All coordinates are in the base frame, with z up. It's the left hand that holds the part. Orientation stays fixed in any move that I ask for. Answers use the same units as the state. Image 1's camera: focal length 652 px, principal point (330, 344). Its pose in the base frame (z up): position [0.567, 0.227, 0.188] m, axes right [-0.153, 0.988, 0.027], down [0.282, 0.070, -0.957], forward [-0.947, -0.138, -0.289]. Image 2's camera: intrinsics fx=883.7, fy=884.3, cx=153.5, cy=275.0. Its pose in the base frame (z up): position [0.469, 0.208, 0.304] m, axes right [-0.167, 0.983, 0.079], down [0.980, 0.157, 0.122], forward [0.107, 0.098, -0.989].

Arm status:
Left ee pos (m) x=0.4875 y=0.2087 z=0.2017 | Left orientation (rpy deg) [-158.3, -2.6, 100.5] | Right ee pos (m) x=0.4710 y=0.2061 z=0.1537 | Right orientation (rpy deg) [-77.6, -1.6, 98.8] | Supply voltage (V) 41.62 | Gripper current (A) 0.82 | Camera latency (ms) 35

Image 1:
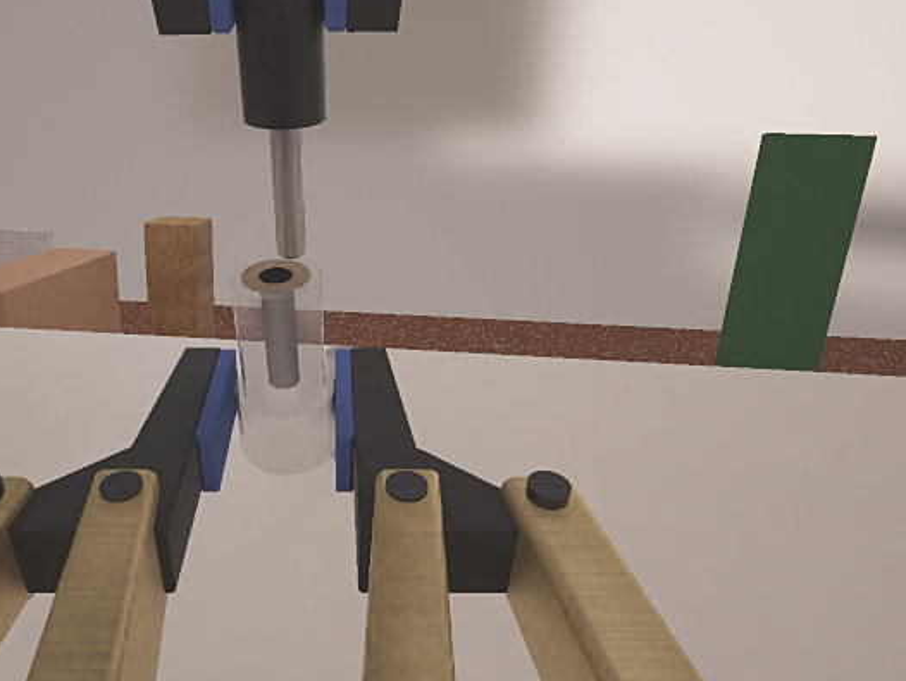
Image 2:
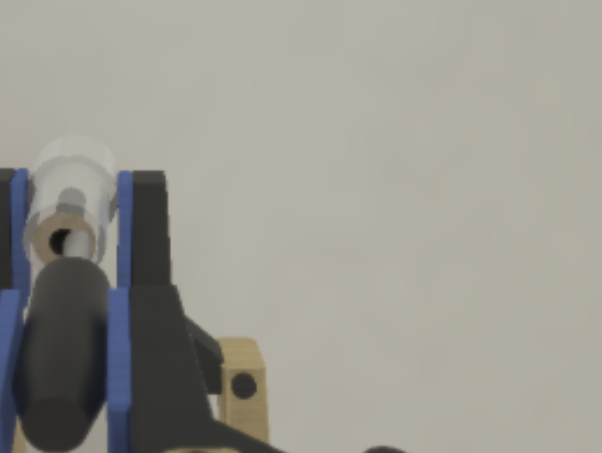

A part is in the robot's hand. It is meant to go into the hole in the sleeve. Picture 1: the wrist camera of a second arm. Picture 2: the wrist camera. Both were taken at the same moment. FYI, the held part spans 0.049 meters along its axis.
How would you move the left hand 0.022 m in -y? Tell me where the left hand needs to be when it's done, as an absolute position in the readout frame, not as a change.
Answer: x=0.4875 y=0.1867 z=0.2017
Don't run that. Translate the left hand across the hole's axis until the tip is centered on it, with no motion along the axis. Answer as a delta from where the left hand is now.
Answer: x=0.0015 y=-0.0020 z=-0.0005
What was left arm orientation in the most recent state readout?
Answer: [-158.3, -2.6, 100.5]
